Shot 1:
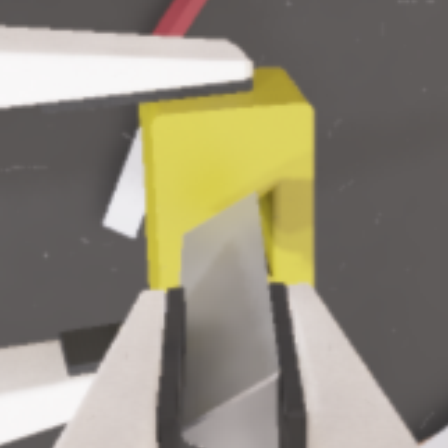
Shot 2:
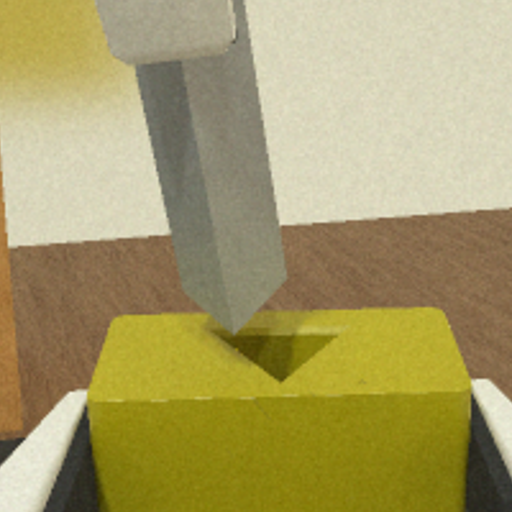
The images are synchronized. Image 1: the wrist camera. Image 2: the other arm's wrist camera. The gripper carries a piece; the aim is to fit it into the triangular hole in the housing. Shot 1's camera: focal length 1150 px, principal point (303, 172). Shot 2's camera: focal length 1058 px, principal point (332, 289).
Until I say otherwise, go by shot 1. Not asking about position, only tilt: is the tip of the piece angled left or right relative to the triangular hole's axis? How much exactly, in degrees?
7° right
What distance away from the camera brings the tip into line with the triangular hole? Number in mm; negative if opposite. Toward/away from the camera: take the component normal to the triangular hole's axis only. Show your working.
Shot 1: tip at (232, 231), triangular hole at (246, 238)
Shot 2: tip at (235, 303), triangular hole at (279, 344)
Let g be the gap along the axis, d the offset away from shot 1's camera, and s the offset to the right in shot 1
s ≈ -1.8 mm
In shot 1 it looks -2.1 mm out along the axis: 0.49 g + 0.87 d + 0.01 s = -2.1
In shot 2 it looks 5.7 mm out along the axis: 0.91 g + 0.14 d + 0.4 s = 5.7
Solving: g = 8.1 mm, d = -7.0 mm
Answer: 7.0
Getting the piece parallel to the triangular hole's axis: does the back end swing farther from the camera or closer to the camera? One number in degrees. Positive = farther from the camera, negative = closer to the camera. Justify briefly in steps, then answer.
Tip at (232, 231)
50 mm back along its center line: (240, 365)
If it were straight, that would be at (304, 398)
The difference has a component of 52.0 px closer to the camera
At about 6.32 px/mm, that's 52.0 / 6.32 = 8.2 mm
Its back end leans asin(8.2 / 50) = 9° that way, so its tip points farther from the camera
Answer: 9
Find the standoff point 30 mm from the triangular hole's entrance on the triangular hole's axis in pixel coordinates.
(285, 324)
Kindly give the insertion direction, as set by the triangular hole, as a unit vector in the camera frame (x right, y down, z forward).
[-0.24, -0.39, 0.89]
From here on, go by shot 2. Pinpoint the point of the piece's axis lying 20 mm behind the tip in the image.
(210, 169)
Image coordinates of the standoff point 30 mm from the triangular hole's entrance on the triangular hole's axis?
(274, 136)
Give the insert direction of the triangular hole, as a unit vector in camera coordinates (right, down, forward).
[0.00, 0.93, 0.37]
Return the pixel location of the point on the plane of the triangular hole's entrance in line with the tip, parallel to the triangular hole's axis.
(237, 357)
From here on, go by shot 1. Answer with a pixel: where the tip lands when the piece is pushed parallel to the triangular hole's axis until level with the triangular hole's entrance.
(223, 211)
